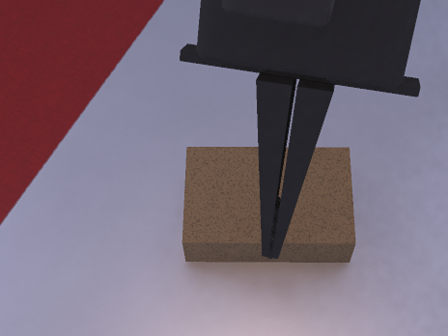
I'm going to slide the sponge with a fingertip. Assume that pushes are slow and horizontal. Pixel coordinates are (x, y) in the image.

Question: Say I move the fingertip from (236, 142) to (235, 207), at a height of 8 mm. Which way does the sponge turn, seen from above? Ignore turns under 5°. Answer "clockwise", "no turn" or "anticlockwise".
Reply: anticlockwise
